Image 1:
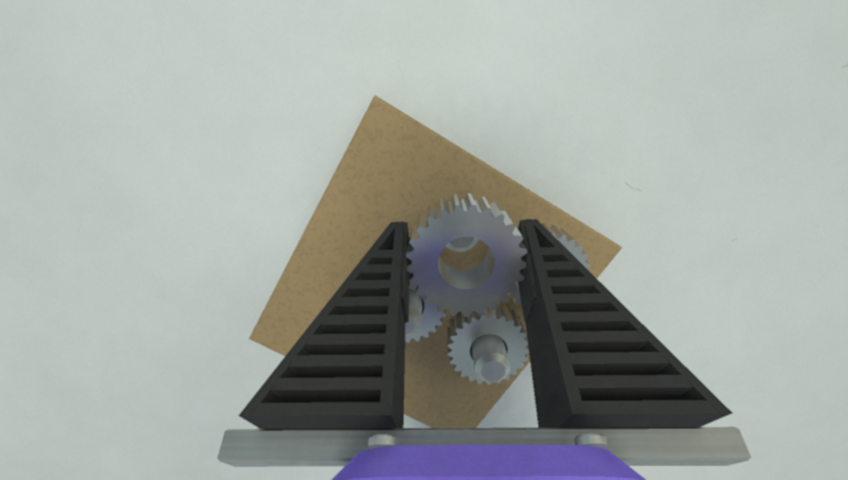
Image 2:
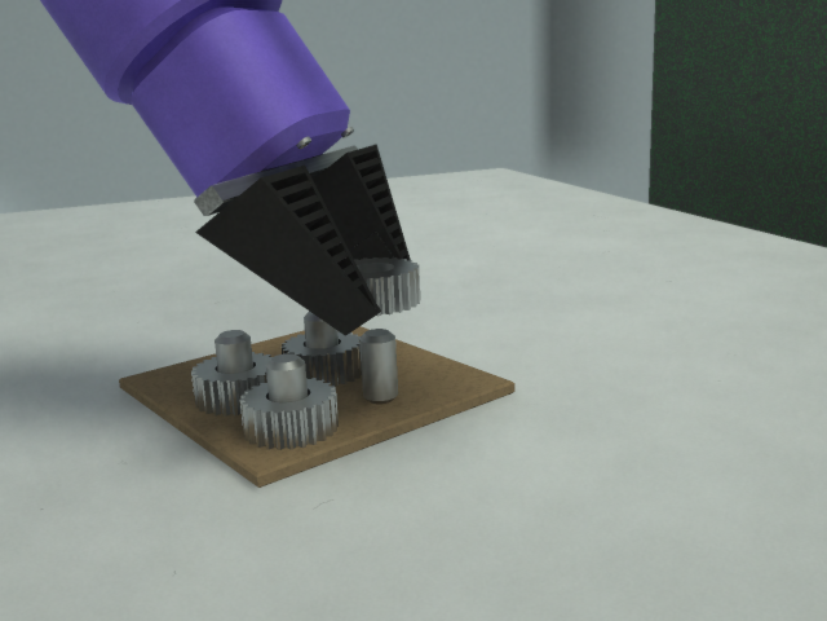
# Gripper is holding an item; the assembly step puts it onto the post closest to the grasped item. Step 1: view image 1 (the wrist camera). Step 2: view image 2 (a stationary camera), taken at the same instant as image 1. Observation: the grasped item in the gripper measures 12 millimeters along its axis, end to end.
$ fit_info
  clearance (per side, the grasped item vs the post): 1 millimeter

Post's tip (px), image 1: (460, 235)
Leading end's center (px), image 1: (462, 246)
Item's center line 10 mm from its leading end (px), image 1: (465, 259)
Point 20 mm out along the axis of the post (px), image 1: (465, 259)
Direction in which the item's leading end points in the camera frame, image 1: [0.02, -0.33, 0.94]
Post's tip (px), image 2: (377, 332)
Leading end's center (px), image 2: (375, 303)
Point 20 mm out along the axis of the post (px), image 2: (373, 276)
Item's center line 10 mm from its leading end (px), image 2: (373, 274)
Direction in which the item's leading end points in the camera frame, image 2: [0.04, 0.96, 0.28]
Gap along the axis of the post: 10.6 mm
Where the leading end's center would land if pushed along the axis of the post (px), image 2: (377, 332)
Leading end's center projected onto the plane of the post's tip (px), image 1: (460, 235)

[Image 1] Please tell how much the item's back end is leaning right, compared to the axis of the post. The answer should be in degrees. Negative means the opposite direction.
0
